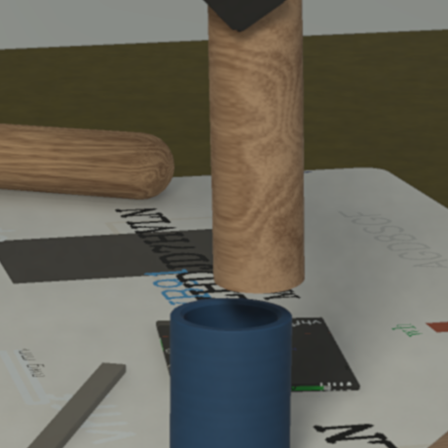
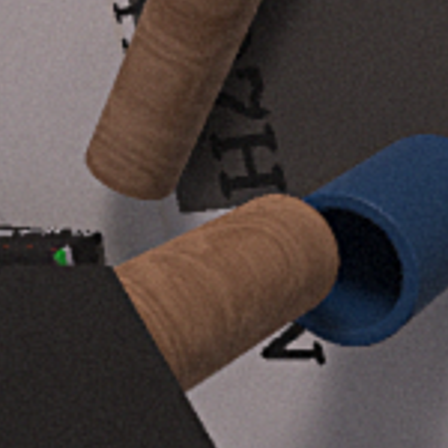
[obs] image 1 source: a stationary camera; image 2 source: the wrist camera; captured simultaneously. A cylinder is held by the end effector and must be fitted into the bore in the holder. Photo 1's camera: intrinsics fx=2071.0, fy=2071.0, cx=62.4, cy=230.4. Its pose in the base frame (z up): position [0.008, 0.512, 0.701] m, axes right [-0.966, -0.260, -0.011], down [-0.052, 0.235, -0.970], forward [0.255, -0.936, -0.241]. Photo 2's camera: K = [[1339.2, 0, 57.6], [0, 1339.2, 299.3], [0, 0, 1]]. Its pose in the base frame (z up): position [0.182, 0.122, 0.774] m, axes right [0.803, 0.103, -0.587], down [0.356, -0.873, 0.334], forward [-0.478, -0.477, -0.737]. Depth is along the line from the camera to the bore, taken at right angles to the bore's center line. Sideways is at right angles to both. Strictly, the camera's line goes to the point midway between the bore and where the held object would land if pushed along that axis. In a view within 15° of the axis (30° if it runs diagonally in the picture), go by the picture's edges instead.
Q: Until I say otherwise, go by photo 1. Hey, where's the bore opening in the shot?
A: [230, 313]

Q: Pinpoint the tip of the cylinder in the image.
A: [259, 278]

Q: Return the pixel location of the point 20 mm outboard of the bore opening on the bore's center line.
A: [231, 238]

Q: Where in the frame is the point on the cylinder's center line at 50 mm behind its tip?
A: [256, 84]

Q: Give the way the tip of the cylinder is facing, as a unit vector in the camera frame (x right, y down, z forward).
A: [0.04, 0.95, 0.30]

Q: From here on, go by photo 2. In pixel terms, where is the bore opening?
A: [340, 271]

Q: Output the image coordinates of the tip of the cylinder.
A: [281, 254]

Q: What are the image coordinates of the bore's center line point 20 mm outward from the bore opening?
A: [292, 307]

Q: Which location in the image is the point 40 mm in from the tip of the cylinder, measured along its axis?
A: [173, 316]

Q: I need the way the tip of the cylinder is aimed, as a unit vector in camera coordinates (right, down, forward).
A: [0.57, -0.28, 0.77]

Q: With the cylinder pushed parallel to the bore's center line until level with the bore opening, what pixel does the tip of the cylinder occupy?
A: [307, 236]

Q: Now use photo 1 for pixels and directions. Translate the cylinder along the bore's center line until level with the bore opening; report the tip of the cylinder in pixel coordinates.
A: [258, 320]

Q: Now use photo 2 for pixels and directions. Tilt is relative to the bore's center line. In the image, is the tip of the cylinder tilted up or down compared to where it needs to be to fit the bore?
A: down

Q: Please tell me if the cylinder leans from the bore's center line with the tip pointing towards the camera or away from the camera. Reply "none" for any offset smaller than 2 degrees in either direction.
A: Away

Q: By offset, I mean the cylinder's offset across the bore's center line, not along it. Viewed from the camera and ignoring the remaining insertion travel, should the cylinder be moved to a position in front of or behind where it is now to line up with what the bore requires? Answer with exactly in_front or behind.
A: in_front

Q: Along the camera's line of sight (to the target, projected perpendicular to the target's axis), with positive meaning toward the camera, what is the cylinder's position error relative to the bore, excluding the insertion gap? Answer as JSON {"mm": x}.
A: {"mm": -1.3}

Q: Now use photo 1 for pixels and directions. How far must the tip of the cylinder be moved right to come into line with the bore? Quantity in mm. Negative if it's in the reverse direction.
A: -7.0
